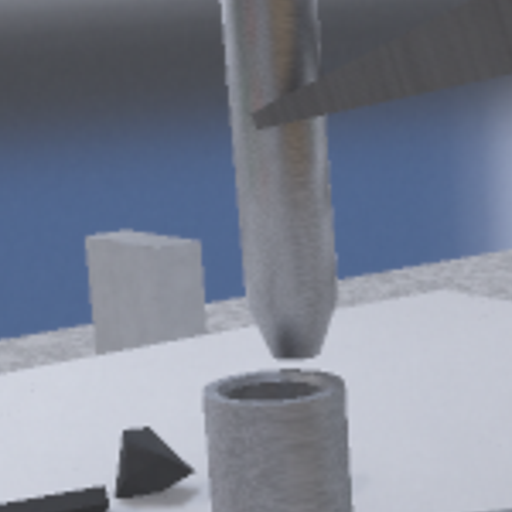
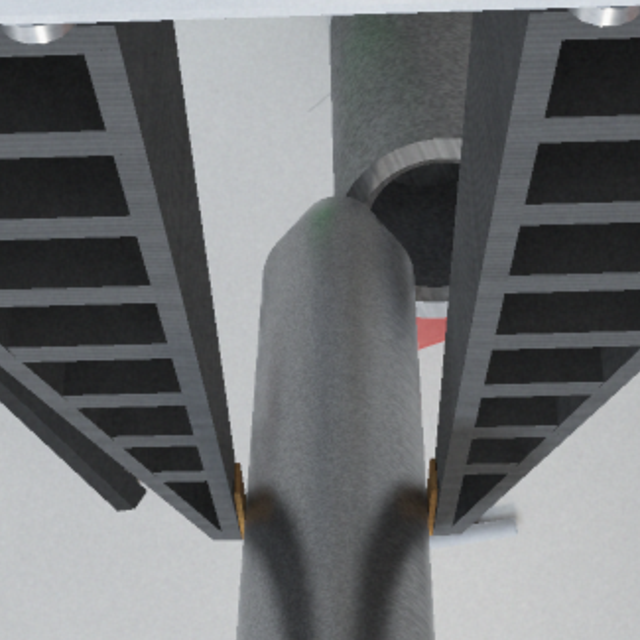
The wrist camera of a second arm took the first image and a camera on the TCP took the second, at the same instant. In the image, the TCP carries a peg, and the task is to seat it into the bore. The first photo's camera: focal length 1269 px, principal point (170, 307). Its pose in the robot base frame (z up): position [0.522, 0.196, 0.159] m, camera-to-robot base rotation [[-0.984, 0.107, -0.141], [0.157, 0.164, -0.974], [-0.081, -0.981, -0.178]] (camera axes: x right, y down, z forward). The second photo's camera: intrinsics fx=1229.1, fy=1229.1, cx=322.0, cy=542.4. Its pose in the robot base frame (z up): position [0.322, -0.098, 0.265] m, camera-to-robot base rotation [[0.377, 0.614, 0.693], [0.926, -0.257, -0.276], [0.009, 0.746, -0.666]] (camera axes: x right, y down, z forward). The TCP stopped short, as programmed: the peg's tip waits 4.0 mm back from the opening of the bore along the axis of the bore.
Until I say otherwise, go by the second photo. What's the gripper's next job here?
Shift the peg 17.8 mm right and 6.0 mm farther from the camera. Then slide it straight in.
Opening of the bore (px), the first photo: (273, 386)
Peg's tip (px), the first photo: (296, 355)
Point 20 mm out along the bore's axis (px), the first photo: (268, 312)
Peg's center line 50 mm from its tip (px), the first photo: (282, 175)
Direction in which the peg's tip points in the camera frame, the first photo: [0.09, 0.98, 0.15]
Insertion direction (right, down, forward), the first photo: [0.08, 0.98, 0.18]
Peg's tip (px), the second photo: (338, 228)
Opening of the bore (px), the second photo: (439, 233)
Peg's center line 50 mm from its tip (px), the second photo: (337, 425)
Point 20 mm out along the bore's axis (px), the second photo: (448, 302)
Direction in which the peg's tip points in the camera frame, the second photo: [0.01, -0.76, 0.65]
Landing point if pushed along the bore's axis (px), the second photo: (338, 215)
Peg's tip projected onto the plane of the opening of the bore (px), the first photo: (297, 369)
